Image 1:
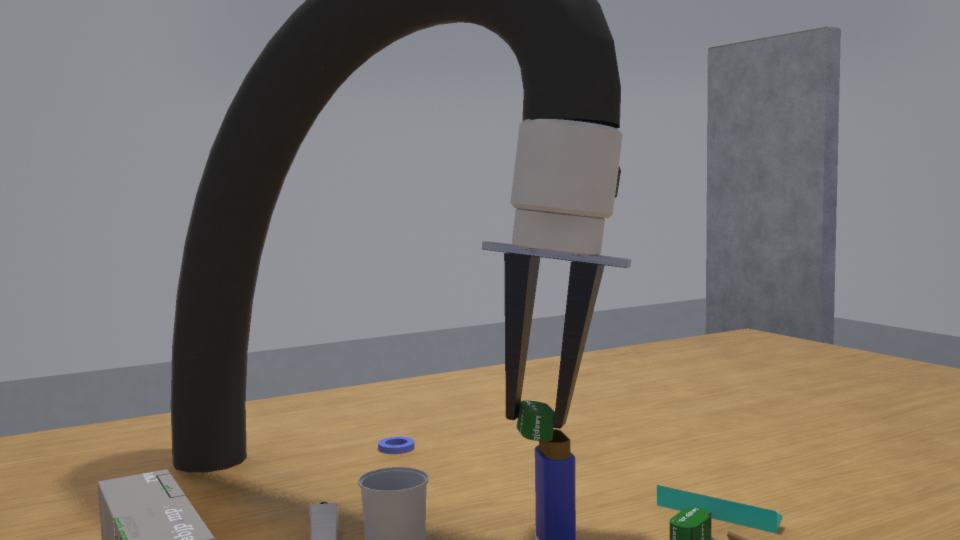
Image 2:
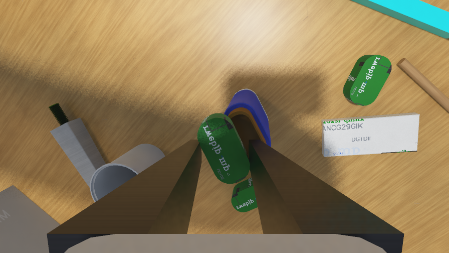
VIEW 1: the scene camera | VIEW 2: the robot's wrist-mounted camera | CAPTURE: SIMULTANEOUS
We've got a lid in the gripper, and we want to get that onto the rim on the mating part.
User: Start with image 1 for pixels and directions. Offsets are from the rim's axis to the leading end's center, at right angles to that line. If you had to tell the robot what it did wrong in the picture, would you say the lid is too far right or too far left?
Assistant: I'd say it's too far left.

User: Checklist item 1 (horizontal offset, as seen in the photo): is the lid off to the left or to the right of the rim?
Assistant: Left

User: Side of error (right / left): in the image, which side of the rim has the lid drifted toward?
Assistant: Left

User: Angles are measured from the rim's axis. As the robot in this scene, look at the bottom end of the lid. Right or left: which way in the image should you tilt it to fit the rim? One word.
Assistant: right

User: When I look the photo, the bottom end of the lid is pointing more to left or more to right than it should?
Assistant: left

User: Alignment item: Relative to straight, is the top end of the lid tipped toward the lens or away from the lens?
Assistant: The top end is tipped 3° away from the lens.
